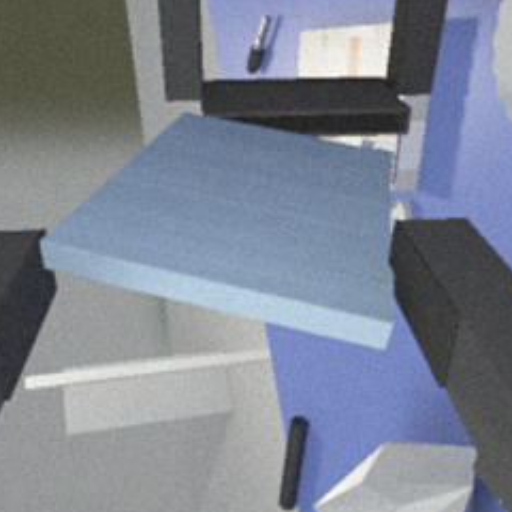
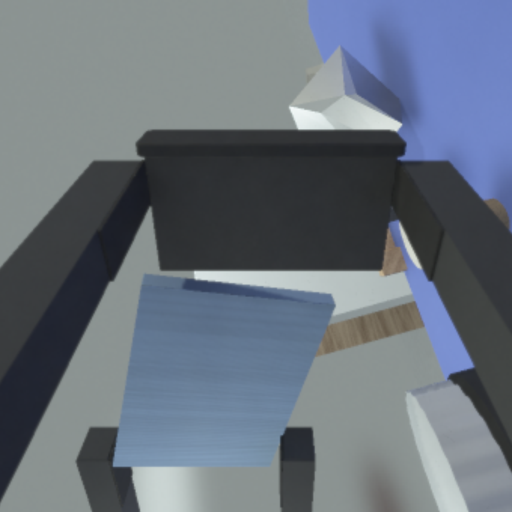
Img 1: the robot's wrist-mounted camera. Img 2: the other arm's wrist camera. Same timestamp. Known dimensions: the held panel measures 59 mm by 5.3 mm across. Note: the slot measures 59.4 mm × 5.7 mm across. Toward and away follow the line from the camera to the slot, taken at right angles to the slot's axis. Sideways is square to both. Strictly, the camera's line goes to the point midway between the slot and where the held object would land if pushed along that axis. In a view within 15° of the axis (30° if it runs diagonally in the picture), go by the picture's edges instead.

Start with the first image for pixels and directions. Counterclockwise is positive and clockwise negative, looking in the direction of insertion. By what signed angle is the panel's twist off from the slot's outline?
-8°
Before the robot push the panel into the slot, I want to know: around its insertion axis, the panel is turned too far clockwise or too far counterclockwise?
Too far clockwise
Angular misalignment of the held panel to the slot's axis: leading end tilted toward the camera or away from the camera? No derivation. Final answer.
away
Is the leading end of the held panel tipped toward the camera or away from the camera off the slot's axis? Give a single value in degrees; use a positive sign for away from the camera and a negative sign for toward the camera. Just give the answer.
6
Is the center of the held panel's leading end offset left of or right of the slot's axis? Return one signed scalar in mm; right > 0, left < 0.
-8.0
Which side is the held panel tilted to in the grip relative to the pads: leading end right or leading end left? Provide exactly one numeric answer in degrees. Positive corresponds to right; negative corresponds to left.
14
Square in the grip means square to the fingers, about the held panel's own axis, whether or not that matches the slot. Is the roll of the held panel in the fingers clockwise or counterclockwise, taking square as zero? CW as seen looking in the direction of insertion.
clockwise
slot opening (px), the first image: (307, 124)
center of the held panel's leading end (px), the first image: (283, 140)
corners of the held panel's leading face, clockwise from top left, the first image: (184, 111), (389, 151), (384, 169), (183, 129)
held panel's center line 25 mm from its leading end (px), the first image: (268, 170)
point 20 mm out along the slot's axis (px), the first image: (317, 145)
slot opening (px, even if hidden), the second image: (271, 262)
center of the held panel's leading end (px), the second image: (243, 289)
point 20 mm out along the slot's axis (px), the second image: (271, 316)
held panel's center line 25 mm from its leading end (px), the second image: (226, 349)
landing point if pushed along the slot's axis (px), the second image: (242, 260)
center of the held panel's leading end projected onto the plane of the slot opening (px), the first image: (279, 129)
